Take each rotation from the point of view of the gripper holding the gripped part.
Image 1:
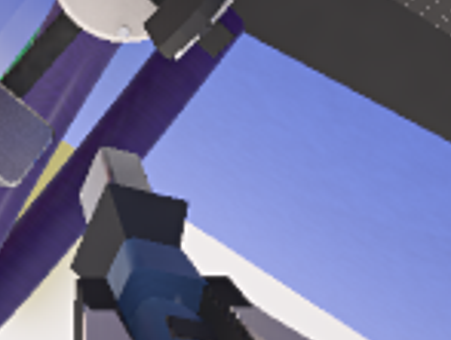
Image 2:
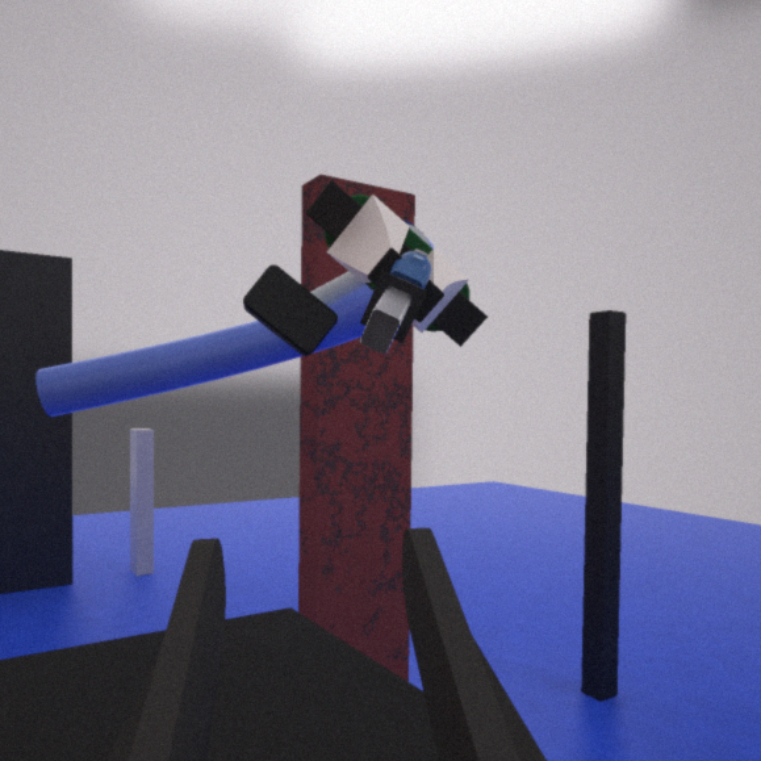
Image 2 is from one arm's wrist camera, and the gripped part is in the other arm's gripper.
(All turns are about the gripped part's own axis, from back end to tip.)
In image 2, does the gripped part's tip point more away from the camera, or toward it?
toward
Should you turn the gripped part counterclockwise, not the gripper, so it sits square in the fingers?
yes
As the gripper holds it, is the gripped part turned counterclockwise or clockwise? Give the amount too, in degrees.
16.5° clockwise
